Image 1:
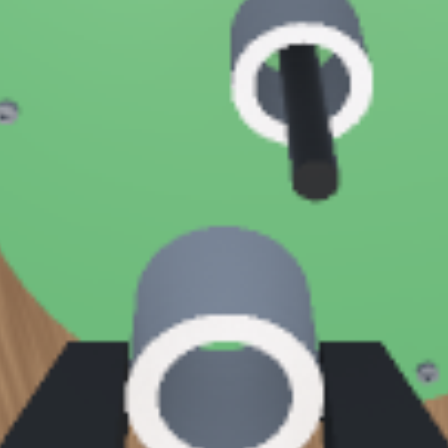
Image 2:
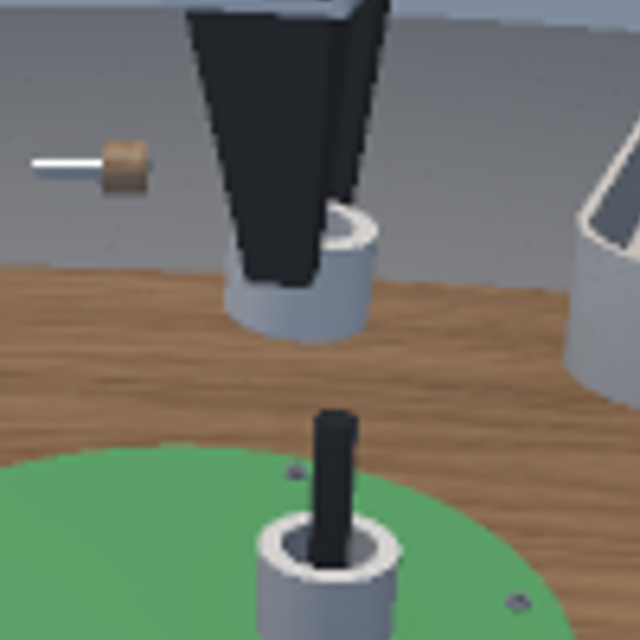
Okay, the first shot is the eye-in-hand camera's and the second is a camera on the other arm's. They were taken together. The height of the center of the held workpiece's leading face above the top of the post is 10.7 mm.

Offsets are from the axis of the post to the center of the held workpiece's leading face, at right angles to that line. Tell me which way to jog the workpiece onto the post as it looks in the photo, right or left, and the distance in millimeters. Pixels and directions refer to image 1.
Right, 13.0 millimeters
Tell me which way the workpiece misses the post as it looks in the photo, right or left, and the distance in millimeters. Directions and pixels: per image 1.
Left, 13.0 millimeters
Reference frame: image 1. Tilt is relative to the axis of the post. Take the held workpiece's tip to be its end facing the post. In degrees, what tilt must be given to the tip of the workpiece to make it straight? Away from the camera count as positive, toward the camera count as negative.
-5°
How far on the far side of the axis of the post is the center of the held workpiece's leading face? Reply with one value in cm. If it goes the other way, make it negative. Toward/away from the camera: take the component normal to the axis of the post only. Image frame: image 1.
0.81
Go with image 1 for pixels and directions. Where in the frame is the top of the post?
(316, 181)
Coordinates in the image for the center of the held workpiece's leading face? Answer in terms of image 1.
(222, 300)
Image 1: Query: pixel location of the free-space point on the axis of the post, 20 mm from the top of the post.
(333, 302)
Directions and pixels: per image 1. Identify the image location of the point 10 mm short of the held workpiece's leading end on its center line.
(224, 364)
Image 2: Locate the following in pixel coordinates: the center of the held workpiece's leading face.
(295, 312)
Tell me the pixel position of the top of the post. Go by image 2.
(336, 417)
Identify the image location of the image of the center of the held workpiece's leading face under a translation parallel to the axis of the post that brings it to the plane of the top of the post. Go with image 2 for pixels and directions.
(292, 376)
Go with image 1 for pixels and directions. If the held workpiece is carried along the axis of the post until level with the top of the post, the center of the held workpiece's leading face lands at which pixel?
(222, 237)
